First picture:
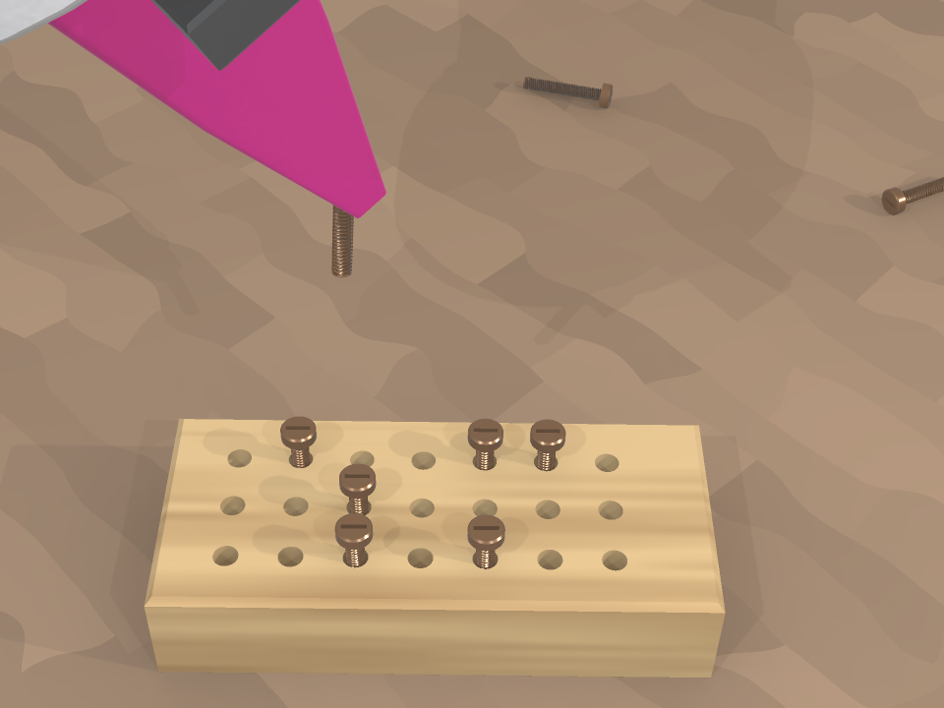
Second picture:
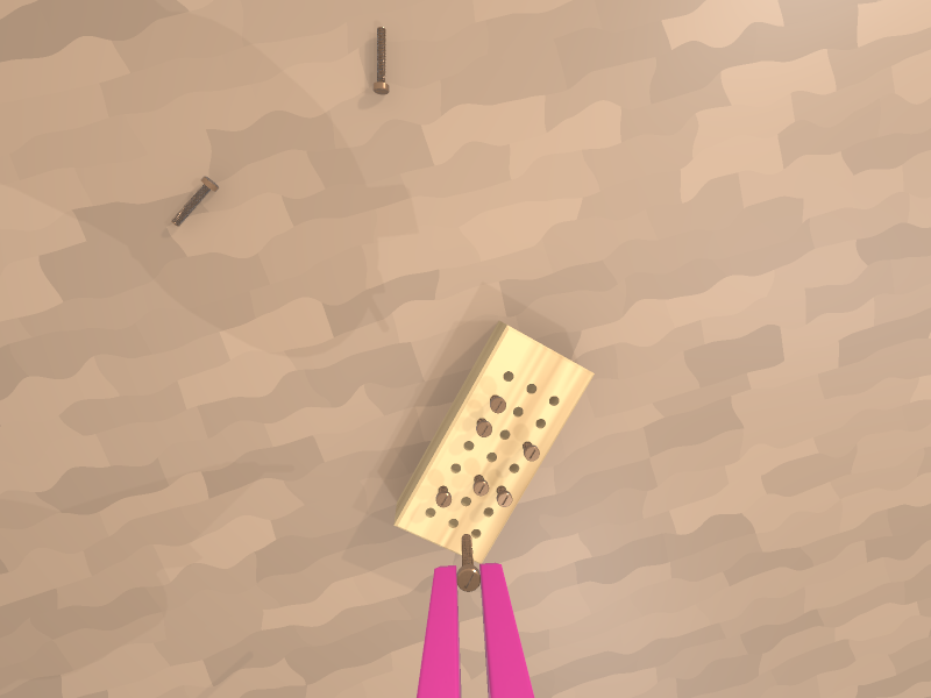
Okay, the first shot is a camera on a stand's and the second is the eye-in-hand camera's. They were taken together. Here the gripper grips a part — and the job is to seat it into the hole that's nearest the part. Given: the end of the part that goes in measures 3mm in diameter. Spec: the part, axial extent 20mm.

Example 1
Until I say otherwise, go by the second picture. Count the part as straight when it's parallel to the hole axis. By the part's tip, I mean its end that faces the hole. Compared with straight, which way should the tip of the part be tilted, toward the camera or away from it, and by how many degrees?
Toward the camera, 7°
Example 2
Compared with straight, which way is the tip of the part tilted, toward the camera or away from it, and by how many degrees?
Away from the camera, 7°
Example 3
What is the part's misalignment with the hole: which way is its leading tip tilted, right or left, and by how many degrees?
Right, 3 degrees
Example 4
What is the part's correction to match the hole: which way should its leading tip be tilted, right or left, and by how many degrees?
Left, 3 degrees
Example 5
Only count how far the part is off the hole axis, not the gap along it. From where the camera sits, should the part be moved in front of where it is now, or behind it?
in front
